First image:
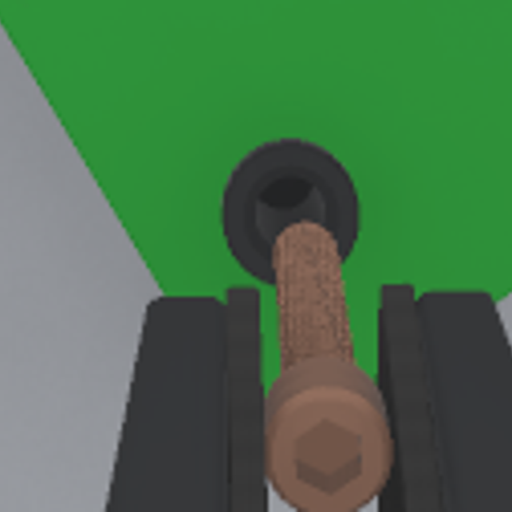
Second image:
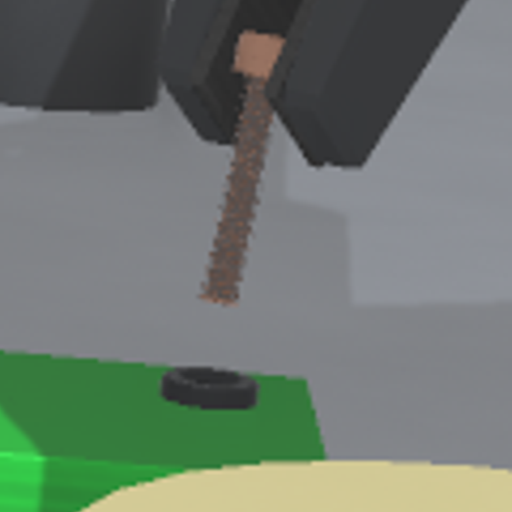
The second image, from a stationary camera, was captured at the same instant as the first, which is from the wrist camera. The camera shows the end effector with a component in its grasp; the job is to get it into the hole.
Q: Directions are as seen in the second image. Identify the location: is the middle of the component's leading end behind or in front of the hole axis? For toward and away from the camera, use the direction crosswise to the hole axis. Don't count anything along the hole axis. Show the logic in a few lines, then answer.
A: Tip at (218, 302), hole at (211, 377)
Gap along the axis ≈ 8.5 mm
Pushed straight in, it lands at (210, 375)
Its miss has a component of 2.5 px away from the viewer
Scale that way ≈ 1.9 px/mm
Offset = 2.5 / 1.9 = 1.3 mm
=> Behind
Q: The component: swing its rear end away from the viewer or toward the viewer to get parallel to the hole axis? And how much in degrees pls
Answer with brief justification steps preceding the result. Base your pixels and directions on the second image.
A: If it were straight, the component would be seen about 79° from end-on
It's seen about 87° from end-on
Its rear end leans 87 - 79 = 8° away from the viewer, so its tip points toward the viewer
=> Toward, 8°
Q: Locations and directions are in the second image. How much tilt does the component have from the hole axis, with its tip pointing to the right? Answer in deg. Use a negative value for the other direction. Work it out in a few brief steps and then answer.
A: Tip at (218, 302)
30 mm back along its center line: (271, 47)
If it were straight, that would be at (248, 45)
The difference has a component of 23.0 px to the right
At about 8.66 px/mm, that's 23.0 / 8.66 = 2.7 mm
Its rear end leans asin(2.7 / 30) = 5° that way, so its tip points to the left
=> -5
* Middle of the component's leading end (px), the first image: (305, 252)
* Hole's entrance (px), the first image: (291, 216)
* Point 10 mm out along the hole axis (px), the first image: (296, 241)
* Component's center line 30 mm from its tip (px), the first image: (326, 447)
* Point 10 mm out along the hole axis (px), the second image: (221, 292)
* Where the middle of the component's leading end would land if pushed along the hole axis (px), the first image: (300, 230)
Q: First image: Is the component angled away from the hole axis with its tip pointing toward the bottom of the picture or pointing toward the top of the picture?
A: Up
